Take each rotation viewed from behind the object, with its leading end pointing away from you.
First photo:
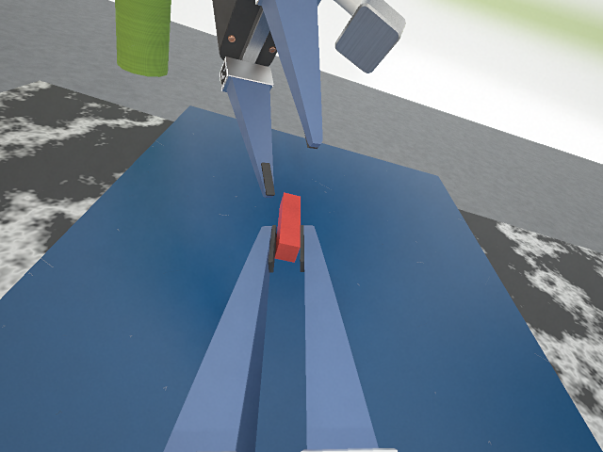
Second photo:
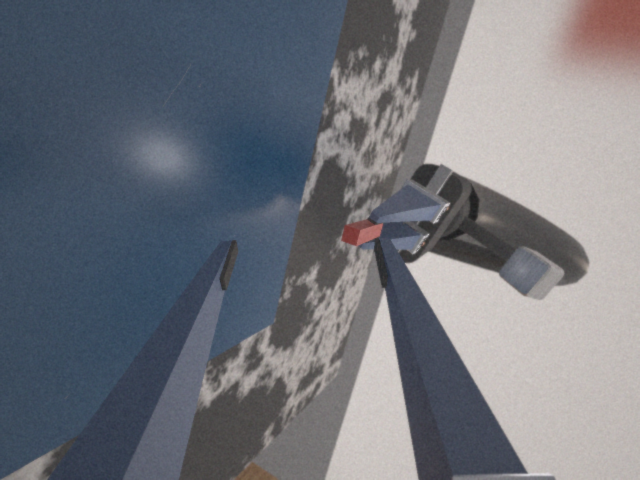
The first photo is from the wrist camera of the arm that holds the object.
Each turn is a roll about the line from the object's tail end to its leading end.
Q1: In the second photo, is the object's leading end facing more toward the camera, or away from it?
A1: toward
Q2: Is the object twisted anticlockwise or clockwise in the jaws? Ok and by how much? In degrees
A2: clockwise, 16 degrees
